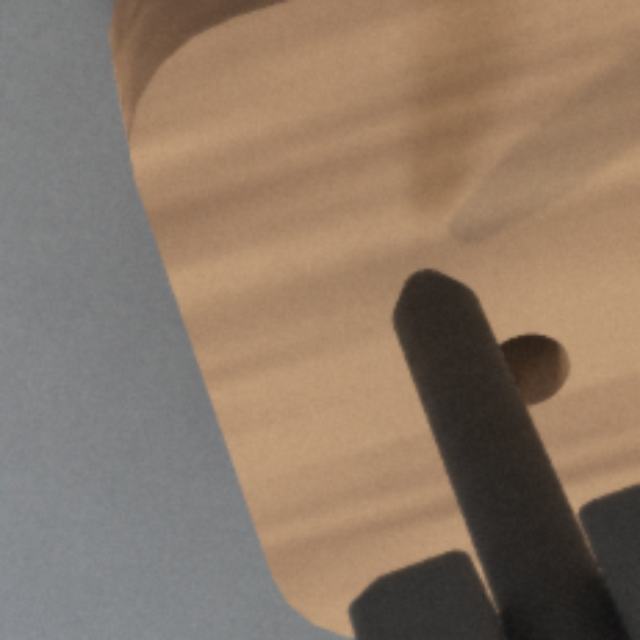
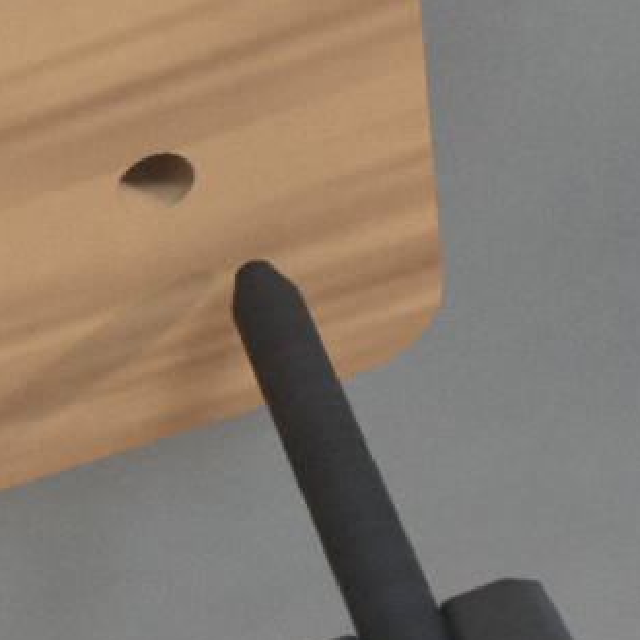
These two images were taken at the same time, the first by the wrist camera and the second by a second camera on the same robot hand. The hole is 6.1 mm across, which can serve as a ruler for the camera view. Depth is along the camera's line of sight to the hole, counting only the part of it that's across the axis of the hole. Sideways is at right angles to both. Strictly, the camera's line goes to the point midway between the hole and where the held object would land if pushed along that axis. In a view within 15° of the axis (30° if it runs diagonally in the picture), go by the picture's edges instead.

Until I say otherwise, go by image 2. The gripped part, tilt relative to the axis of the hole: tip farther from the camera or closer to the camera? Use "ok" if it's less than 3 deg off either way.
ok
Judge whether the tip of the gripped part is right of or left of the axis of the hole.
right
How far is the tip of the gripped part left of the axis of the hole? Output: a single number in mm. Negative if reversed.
-4.4
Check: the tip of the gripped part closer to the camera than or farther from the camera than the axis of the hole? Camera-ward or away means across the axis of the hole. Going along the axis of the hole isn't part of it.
farther
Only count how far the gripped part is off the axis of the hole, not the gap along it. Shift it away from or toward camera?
Toward
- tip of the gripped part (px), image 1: (425, 288)
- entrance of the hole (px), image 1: (525, 370)
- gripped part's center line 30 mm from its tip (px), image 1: (545, 584)
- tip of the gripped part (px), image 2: (252, 272)
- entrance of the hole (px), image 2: (156, 183)
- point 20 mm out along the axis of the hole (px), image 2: (231, 384)
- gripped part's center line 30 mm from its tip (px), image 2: (388, 600)
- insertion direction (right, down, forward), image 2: [-0.17, -0.74, 0.65]
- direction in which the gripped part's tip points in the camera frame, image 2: [-0.18, -0.76, 0.62]
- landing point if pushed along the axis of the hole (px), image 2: (243, 250)
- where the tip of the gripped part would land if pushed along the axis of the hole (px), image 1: (417, 267)
